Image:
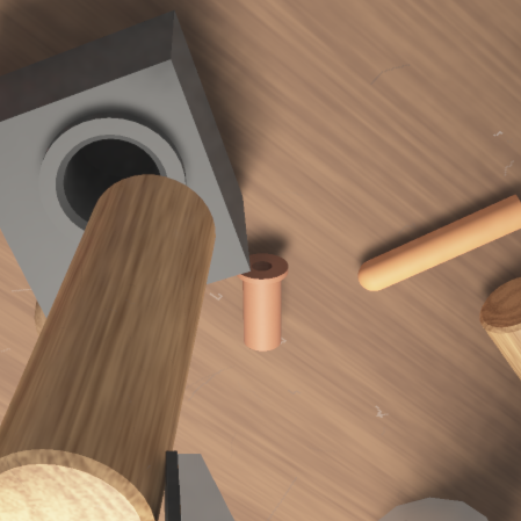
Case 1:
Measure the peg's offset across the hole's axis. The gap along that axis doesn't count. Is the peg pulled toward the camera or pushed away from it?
pulled
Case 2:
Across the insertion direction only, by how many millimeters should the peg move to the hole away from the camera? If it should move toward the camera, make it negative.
+17.6 mm
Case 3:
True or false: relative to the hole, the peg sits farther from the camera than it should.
False
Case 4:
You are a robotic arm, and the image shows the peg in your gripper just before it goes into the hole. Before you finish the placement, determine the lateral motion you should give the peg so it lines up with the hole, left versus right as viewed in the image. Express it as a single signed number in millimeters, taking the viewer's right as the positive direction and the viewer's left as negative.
-11.7 mm
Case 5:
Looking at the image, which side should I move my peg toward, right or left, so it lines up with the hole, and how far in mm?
Left, 11.7 mm
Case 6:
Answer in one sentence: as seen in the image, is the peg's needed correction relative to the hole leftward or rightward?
Its needed correction is leftward.
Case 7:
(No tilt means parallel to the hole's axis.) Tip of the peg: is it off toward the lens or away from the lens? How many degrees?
Toward the lens, 4°
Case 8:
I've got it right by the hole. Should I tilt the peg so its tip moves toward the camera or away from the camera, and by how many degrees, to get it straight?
Tip away from the camera, 4°
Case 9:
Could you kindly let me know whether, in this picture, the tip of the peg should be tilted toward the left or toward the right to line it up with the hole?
The tip should be tilted toward the left.
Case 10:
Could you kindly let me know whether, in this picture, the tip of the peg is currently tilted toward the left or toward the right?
The tip is tilted toward the right.
